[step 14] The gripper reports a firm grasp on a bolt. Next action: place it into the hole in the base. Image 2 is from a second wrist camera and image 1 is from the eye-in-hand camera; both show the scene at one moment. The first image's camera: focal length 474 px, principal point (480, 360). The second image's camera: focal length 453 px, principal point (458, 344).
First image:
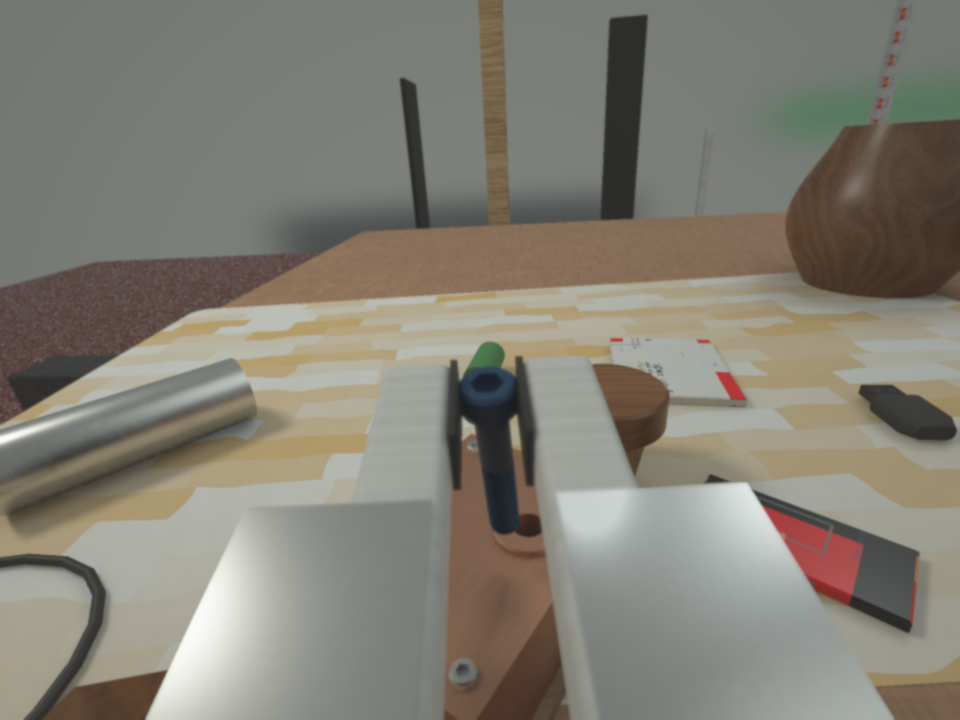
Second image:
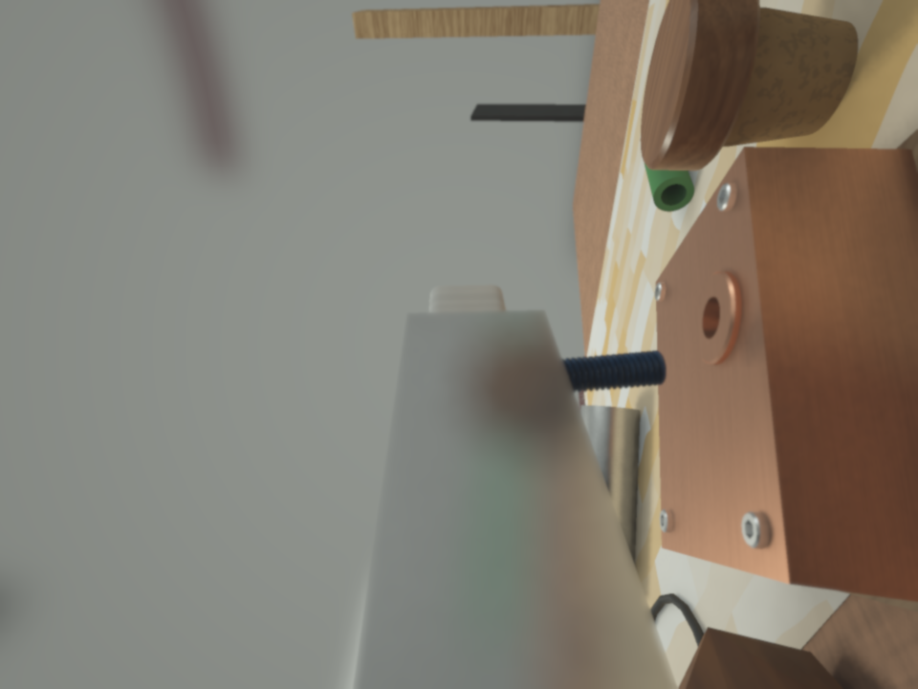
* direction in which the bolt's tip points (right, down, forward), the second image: [1.00, -0.09, 0.01]
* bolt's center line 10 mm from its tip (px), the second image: (598, 372)
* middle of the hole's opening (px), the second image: (710, 317)
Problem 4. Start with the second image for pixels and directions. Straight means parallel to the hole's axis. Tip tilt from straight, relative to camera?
9° away from the camera.
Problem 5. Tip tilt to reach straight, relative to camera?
9° toward the camera.
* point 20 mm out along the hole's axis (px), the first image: (526, 448)
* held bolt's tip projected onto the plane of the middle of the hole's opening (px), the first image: (506, 555)
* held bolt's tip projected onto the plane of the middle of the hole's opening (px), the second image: (716, 372)
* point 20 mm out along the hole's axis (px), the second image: (589, 310)
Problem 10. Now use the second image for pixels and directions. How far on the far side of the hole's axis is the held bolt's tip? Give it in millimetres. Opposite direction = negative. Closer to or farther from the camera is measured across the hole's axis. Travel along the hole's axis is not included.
-4.2
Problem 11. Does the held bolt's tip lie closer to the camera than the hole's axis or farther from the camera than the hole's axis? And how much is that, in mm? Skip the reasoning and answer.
closer, 4.2 mm
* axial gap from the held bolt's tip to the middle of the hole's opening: 8.8 mm
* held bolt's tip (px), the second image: (658, 367)
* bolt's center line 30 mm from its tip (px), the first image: (490, 409)
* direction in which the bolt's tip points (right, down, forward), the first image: [0.11, 0.80, 0.59]
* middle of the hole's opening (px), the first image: (528, 524)
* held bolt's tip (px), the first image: (504, 522)
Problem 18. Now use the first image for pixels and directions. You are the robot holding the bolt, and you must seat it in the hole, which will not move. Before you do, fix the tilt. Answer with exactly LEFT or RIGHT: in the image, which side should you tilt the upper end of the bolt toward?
RIGHT
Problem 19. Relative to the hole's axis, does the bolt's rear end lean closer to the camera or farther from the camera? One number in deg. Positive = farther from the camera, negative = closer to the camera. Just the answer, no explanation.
-12
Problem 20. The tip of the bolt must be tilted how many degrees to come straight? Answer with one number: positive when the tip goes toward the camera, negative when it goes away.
+12°
